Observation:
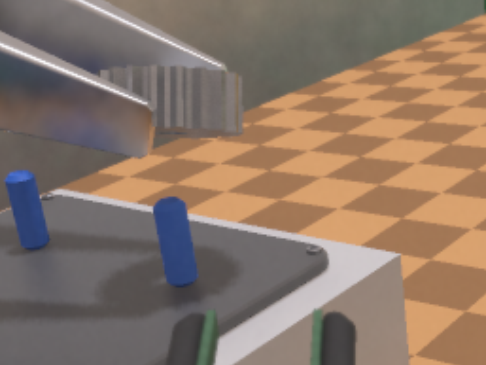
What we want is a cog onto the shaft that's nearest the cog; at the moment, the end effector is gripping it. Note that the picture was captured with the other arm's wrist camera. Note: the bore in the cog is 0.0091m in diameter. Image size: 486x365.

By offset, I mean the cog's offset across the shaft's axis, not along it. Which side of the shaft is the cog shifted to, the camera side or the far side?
The far side, 4.5 mm.

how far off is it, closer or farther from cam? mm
farther, 4.5 mm

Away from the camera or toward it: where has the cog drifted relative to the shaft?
Away from it

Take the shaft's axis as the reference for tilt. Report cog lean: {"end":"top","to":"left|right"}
{"end":"top","to":"right"}

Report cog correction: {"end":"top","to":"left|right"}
{"end":"top","to":"left"}

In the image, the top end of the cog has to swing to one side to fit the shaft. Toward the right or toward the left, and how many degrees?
Toward the left, 10°

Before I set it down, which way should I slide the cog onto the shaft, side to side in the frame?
Left

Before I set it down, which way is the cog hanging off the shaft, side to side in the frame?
Right

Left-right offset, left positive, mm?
-3.7 mm

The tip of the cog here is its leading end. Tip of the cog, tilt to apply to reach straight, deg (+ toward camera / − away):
-19°

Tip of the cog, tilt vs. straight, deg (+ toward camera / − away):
19°

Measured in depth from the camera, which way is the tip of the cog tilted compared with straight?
Toward the camera
